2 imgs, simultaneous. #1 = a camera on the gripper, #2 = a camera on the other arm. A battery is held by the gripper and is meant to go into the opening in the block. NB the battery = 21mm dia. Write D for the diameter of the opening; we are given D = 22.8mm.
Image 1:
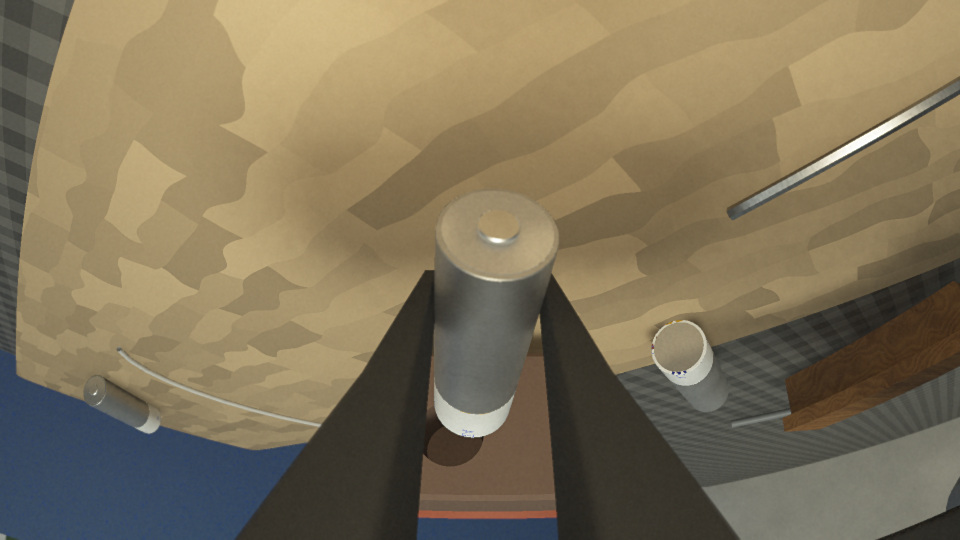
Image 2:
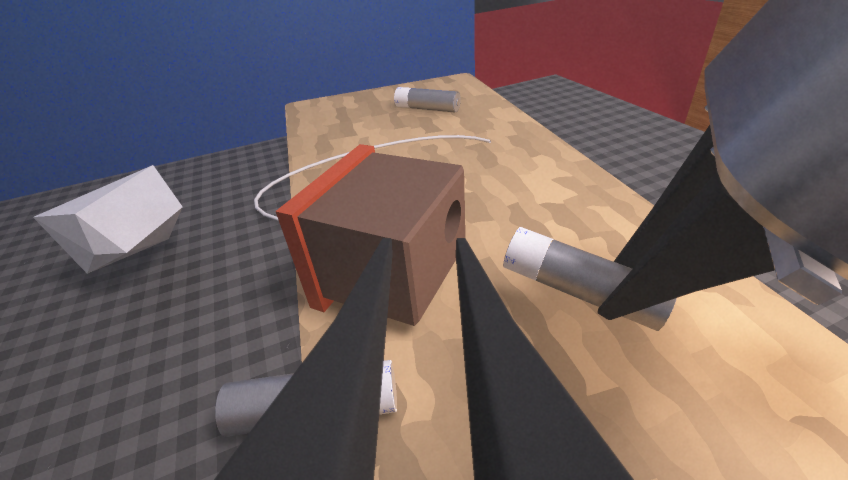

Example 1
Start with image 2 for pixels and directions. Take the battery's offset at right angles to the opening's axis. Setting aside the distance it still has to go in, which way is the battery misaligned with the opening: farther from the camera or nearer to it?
Nearer

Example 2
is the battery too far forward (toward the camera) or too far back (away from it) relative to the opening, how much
too far forward, 5 mm

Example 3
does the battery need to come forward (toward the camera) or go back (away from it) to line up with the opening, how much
back, 5 mm

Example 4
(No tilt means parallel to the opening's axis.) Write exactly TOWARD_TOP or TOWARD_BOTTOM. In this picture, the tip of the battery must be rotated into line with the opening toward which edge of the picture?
TOWARD_BOTTOM

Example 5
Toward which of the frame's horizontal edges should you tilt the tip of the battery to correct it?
Toward the bottom edge

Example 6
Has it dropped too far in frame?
Yes

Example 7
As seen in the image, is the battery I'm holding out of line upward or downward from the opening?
downward
